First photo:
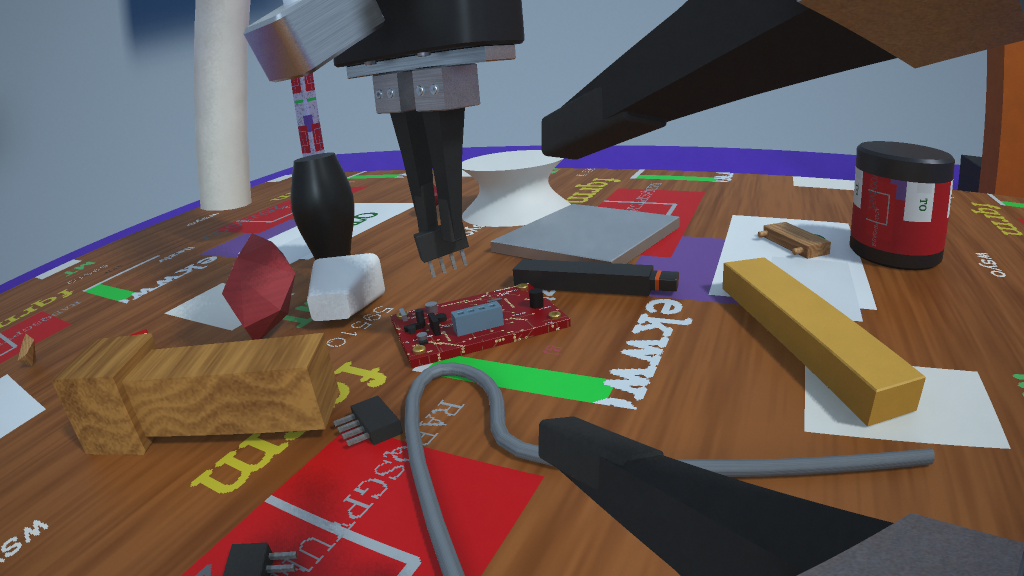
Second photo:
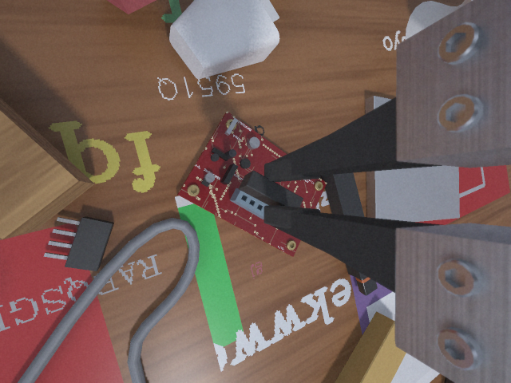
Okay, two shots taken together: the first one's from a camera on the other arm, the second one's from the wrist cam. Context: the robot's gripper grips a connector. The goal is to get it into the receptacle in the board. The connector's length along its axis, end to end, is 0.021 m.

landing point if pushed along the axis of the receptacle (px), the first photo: [456, 314]
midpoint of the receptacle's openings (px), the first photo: [476, 309]
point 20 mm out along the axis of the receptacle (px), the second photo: [274, 206]
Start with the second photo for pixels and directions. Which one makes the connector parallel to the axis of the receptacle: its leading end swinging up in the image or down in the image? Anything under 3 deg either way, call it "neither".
up
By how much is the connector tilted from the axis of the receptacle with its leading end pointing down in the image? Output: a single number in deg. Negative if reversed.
4
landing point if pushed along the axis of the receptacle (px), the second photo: [241, 196]
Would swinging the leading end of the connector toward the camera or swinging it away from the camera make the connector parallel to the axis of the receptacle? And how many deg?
toward, 6 deg
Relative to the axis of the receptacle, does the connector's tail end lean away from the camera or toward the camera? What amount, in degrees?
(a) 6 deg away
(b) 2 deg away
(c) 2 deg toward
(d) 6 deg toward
d
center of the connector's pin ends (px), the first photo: [449, 270]
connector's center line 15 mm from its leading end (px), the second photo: [270, 193]
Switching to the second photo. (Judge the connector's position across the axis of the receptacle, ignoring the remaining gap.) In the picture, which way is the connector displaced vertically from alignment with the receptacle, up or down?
Up
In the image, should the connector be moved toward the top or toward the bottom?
Bottom
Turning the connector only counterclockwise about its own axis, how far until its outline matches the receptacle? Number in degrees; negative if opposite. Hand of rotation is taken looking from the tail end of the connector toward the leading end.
-2
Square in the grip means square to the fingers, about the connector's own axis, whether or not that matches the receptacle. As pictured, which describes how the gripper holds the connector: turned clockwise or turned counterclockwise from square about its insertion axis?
It's held turned clockwise from square.
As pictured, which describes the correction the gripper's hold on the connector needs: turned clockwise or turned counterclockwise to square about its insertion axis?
It needs to be turned counterclockwise.
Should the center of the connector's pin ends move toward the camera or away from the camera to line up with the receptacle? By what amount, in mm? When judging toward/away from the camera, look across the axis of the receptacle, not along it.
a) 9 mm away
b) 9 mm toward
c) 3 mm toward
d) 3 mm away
a
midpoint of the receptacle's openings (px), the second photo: [256, 204]
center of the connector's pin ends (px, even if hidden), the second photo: [257, 196]
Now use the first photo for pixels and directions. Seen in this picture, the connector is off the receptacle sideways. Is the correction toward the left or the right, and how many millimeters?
Toward the right, 9 mm
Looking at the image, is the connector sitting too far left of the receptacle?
Yes
